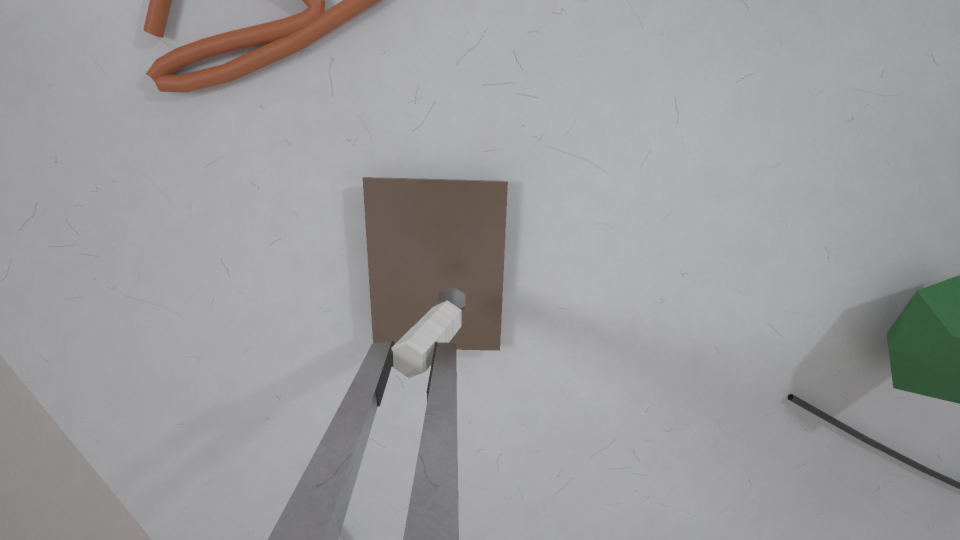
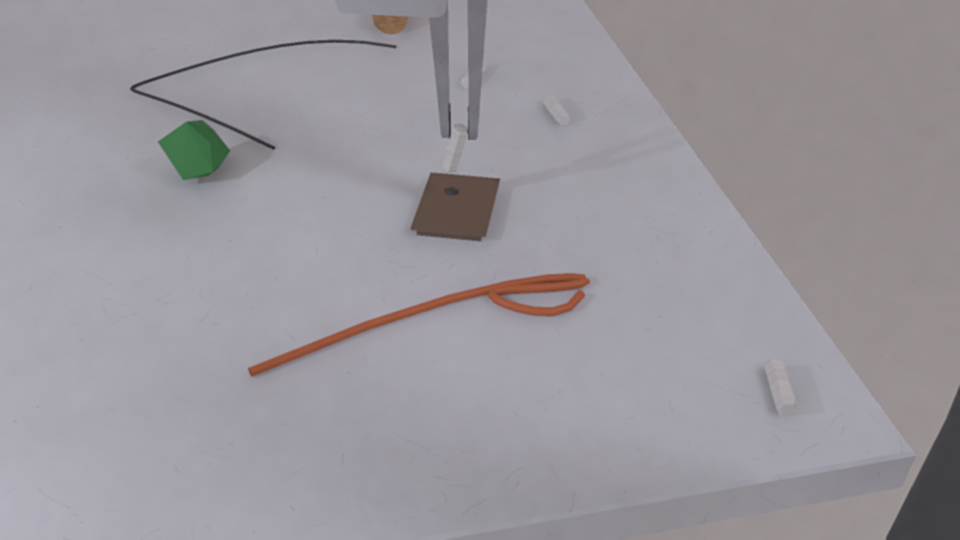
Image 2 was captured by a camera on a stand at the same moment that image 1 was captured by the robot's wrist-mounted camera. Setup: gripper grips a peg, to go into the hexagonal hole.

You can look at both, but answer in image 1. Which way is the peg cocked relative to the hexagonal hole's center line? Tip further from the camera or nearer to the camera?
Further
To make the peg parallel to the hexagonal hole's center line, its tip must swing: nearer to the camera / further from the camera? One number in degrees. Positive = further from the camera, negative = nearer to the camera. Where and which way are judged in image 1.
-4
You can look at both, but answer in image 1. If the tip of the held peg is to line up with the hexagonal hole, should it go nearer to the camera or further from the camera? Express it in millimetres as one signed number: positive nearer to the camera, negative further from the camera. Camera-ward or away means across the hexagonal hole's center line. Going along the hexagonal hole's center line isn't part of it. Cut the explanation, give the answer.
-5.3
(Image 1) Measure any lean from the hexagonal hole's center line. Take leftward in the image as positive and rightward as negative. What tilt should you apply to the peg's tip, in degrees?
15°
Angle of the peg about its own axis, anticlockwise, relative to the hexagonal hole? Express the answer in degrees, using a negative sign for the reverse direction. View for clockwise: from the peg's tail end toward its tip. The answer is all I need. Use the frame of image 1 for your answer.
+2
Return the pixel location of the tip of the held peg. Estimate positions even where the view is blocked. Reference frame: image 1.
[447, 315]
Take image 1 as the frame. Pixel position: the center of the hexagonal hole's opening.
[451, 300]
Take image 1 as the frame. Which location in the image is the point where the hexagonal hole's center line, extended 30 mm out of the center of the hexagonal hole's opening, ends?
[446, 341]
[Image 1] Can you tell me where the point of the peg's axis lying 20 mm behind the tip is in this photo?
[426, 339]
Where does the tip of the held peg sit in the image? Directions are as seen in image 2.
[449, 167]
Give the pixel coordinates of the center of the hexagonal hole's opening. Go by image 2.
[451, 191]
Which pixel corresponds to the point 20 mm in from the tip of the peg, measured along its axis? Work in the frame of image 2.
[456, 145]
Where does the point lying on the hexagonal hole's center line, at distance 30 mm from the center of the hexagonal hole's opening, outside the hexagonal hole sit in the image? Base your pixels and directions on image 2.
[450, 154]
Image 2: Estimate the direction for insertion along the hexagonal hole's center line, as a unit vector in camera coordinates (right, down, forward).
[0.00, 0.78, 0.63]
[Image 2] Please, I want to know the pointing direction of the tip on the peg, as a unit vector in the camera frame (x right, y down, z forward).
[-0.24, 0.66, 0.71]
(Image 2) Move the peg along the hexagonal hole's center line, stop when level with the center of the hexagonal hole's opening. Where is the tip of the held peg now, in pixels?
[450, 195]
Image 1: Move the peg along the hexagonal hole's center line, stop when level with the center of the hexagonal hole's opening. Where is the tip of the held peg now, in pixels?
[451, 287]
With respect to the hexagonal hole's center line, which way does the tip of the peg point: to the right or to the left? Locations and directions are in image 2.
Left
